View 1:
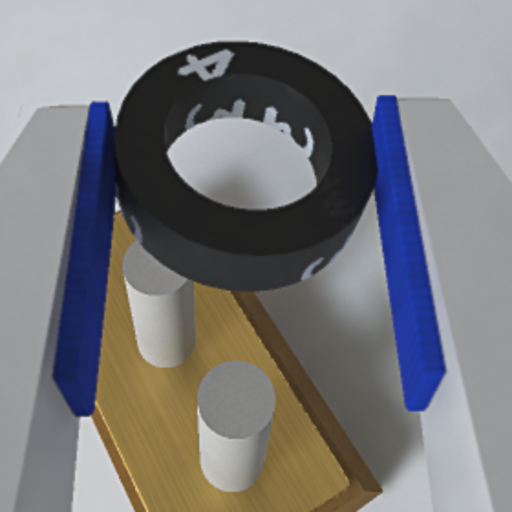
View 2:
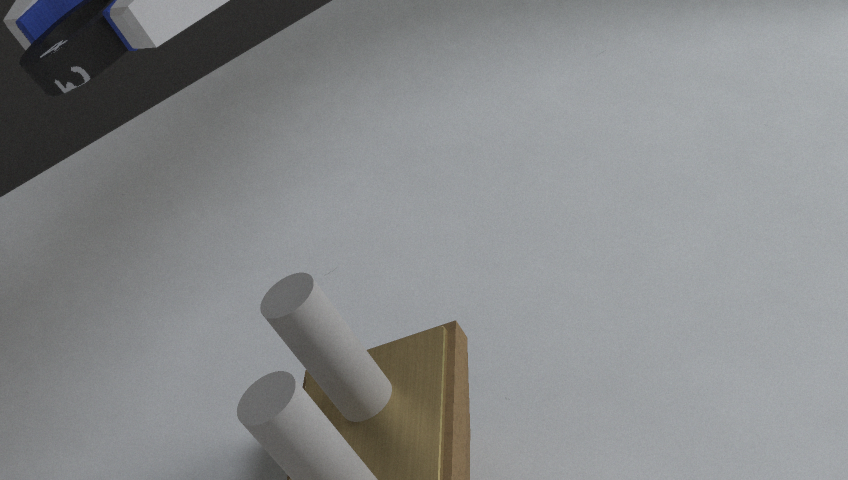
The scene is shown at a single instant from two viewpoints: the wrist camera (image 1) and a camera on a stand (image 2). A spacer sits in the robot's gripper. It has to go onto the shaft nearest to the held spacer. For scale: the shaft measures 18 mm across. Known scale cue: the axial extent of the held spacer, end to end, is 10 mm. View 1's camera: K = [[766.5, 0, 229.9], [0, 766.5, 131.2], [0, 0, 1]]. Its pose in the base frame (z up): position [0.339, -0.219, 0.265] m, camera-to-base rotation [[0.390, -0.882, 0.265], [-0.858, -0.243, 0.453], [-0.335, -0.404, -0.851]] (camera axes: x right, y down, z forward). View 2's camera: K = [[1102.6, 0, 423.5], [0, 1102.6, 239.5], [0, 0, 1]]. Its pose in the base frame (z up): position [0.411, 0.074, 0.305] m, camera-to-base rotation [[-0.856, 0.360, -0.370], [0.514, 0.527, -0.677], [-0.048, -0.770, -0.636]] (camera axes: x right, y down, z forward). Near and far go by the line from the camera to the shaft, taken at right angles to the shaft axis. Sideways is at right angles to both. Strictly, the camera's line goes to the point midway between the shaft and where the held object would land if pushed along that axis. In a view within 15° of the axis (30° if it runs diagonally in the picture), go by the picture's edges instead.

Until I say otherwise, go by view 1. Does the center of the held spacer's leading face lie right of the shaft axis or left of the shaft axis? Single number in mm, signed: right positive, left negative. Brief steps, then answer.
Leading end at [239, 179], shaft at [236, 398]
Gap along the axis ≈ 89.0 mm
Pushed straight on, it lands at [229, 397]
Its miss has a component of 7.2 px left
Scale that way ≈ 4.35 px/mm
Offset = 7.2 / 4.35 = 1.7 mm
Final answer: -1.7

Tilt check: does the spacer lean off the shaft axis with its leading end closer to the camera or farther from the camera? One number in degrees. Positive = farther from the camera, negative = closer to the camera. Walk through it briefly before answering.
Leading end at [239, 179]
10 mm back along its center line: [249, 135]
If it were straight, that would be at [241, 135]
The difference has a component of 0.1 px closer to the camera
At about 6.18 px/mm, that's 0.1 / 6.18 = 0.0 mm
Its tail end leans asin(0.0 / 10) = 0° that way
Final answer: 0

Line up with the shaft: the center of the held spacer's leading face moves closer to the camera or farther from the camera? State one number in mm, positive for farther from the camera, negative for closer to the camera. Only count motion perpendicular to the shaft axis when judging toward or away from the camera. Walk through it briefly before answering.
View 1: leading end at [239, 179], shaft at [236, 398]
View 2: leading end at [102, 52], shaft at [286, 295]
Let g be the gap along the axis, d the offset away from view 1's camera, and s the offset to the right in view 1
s ≈ -1.6 mm
In view 1 it looks 28.6 mm out along the axis: 0.32 g + 0.95 d + 0.01 s = 28.6
In view 2 it looks 74.7 mm out along the axis: 0.85 g - 0.23 d + 0.48 s = 74.7
Solving: g = 88.8 mm, d = 0.2 mm
Final answer: -0.2
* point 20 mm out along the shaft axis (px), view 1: [238, 366]
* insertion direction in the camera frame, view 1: [-0.02, 0.61, 0.79]
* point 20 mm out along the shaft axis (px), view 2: [249, 247]
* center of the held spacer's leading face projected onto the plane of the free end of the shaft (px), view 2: [290, 296]

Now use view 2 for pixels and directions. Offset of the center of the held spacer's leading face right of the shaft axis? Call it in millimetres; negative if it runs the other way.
0.6

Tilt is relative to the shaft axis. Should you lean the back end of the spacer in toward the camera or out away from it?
toward

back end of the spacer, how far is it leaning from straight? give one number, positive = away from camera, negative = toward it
+5°
